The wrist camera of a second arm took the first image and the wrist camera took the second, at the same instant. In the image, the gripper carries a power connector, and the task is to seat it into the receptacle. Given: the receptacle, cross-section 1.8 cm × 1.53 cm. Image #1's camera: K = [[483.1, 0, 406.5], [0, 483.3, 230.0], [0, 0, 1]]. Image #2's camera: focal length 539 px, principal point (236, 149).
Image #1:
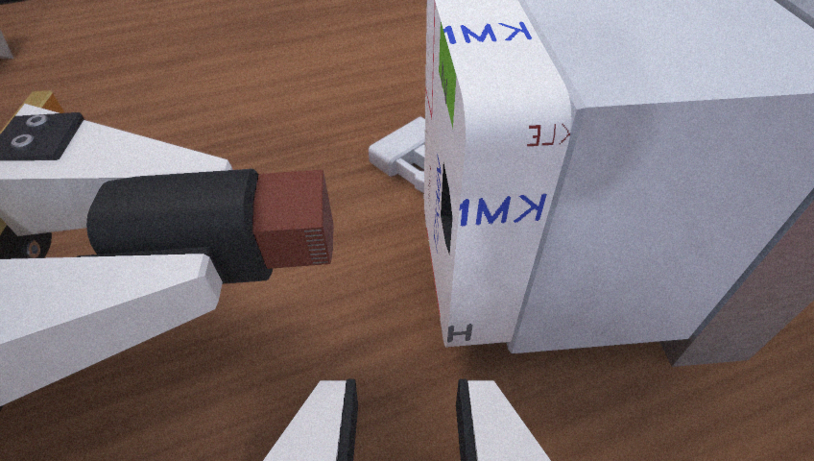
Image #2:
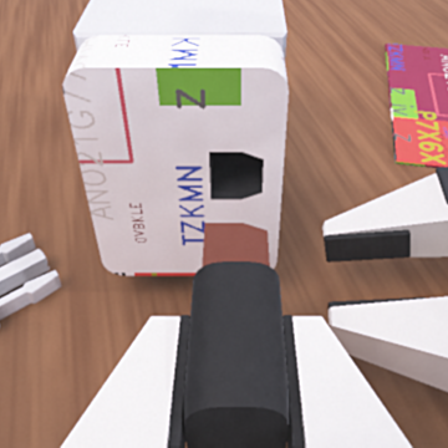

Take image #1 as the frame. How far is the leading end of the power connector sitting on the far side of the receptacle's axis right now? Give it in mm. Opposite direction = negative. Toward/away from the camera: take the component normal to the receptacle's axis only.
0.0
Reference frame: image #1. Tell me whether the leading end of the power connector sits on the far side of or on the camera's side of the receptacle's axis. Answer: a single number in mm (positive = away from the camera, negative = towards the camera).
0.0
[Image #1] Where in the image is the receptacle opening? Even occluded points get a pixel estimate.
(446, 212)
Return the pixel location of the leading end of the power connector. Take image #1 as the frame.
(328, 221)
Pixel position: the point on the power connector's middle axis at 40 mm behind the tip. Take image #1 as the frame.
(147, 233)
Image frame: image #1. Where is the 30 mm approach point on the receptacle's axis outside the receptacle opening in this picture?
(314, 222)
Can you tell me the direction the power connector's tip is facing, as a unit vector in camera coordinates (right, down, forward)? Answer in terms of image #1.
[1.00, -0.07, 0.04]
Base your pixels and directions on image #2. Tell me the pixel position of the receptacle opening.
(236, 176)
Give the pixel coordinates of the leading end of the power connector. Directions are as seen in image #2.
(236, 247)
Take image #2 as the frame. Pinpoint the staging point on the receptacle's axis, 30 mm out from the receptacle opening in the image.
(236, 257)
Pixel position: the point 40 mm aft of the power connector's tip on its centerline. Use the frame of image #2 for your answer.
(236, 407)
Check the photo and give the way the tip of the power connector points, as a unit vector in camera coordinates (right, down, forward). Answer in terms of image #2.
[0.00, -0.61, 0.79]
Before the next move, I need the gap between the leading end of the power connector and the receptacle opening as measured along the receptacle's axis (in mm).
26.9 mm
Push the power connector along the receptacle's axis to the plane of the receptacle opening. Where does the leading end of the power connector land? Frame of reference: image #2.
(236, 176)
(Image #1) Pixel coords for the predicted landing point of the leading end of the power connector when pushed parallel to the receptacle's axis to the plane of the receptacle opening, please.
(446, 212)
